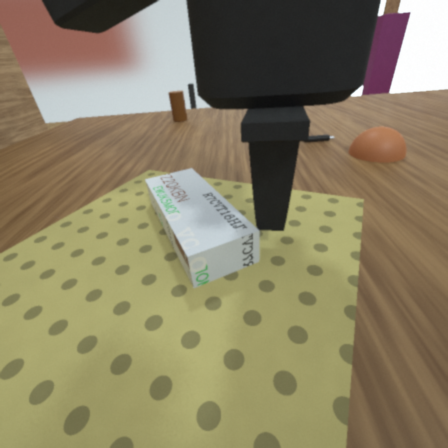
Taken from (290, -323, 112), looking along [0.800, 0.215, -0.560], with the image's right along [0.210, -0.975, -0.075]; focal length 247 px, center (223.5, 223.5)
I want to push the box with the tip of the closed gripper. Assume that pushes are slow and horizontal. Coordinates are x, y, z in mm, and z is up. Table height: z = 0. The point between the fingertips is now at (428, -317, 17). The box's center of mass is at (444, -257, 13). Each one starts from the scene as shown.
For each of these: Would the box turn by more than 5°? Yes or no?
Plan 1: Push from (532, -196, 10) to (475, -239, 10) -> No
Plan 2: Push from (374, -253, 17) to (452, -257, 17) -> Yes
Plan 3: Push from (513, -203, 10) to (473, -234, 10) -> No
